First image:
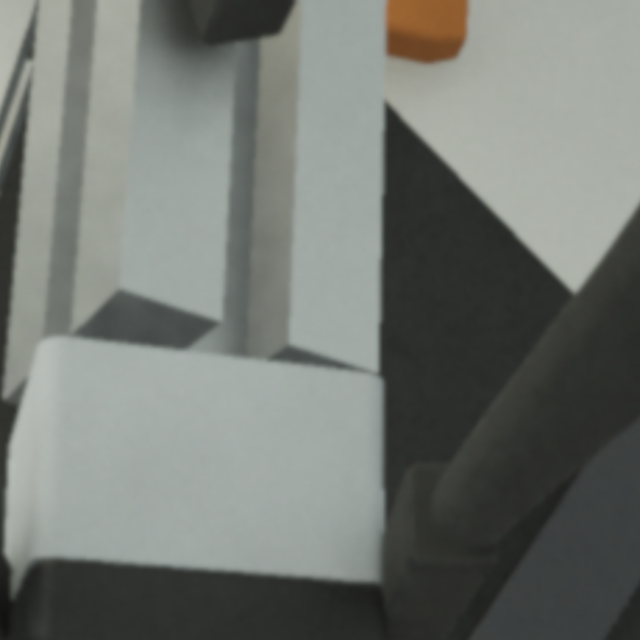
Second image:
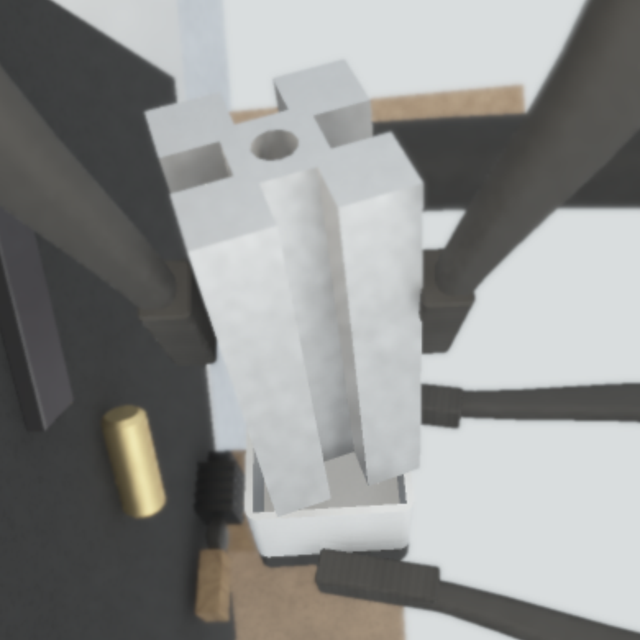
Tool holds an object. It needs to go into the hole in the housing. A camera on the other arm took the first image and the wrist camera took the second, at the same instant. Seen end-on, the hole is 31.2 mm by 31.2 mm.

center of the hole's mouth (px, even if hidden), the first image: (182, 418)
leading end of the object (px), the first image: (182, 387)
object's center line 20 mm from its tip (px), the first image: (192, 222)
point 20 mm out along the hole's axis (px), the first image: (185, 247)
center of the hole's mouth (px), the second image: (326, 439)
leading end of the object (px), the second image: (326, 431)
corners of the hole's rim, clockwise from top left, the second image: (254, 382), (393, 374), (406, 503), (252, 512)
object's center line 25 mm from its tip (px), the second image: (313, 360)
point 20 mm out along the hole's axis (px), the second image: (321, 389)
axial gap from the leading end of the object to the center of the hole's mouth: 3.5 mm
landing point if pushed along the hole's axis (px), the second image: (327, 439)
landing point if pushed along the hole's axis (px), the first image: (182, 418)
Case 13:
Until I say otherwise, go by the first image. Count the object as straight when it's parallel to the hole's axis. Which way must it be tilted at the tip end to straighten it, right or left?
right
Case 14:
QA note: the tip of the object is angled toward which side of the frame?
Left
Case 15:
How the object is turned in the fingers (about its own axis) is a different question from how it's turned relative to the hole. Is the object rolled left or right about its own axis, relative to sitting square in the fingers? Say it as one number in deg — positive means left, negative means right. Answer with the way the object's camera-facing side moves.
-16
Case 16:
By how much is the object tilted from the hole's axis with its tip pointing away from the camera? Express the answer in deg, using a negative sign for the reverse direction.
-3
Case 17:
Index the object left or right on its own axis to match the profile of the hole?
left
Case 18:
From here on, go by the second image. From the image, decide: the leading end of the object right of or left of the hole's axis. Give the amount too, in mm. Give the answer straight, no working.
right, 0.1 mm
